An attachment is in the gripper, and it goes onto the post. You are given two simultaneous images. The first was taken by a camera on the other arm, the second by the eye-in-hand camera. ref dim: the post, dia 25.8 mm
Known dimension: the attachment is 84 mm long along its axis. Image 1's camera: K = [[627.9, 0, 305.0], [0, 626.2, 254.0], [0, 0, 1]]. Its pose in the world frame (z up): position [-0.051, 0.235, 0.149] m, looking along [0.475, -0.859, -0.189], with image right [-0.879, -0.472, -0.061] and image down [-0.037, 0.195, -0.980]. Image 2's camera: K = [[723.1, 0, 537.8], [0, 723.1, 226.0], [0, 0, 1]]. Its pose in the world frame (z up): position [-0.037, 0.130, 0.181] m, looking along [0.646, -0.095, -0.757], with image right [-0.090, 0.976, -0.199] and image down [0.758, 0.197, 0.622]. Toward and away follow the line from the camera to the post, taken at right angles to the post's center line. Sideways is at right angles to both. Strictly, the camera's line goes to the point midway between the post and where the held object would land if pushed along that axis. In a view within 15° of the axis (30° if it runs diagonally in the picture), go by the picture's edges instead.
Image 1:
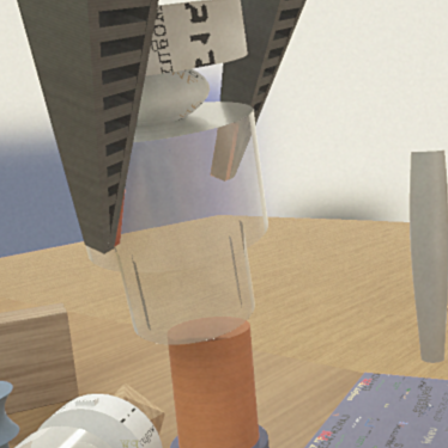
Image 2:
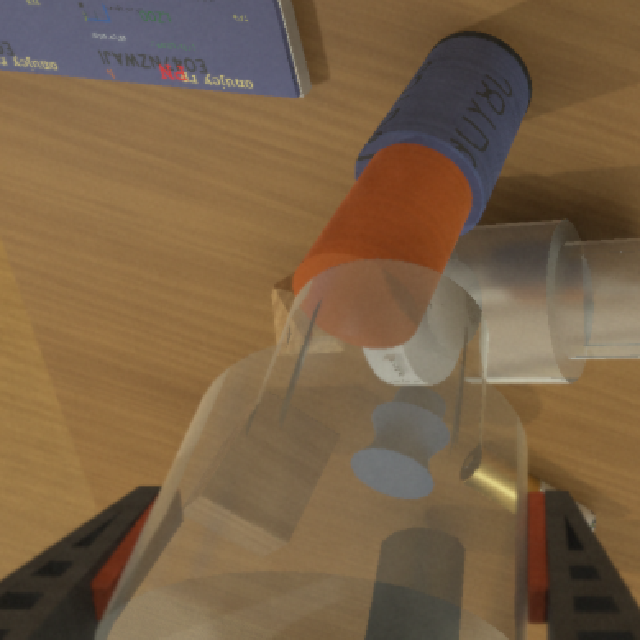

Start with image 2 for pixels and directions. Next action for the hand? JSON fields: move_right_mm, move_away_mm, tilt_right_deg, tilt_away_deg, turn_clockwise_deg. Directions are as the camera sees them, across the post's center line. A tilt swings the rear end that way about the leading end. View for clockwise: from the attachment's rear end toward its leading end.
{"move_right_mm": -8.3, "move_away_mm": 7.0, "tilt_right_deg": -10, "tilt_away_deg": 8, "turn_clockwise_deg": 0}
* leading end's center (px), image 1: [194, 313]
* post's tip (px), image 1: [208, 328]
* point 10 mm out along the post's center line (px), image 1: [205, 297]
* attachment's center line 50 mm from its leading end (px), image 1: [162, 146]
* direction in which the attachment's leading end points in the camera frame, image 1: [0.10, 0.91, 0.39]
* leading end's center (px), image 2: [390, 333]
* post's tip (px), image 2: [355, 303]
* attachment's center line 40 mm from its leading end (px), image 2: [345, 544]
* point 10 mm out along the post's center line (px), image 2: [334, 341]
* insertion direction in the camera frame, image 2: [0.20, -0.62, 0.76]
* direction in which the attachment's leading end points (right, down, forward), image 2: [-0.01, -0.60, 0.80]
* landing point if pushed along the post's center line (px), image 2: [405, 301]
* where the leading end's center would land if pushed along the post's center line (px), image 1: [197, 339]
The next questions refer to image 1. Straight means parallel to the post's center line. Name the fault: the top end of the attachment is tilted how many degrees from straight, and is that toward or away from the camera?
12 degrees toward the camera
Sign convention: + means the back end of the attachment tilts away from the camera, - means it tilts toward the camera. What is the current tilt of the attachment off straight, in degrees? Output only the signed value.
-12
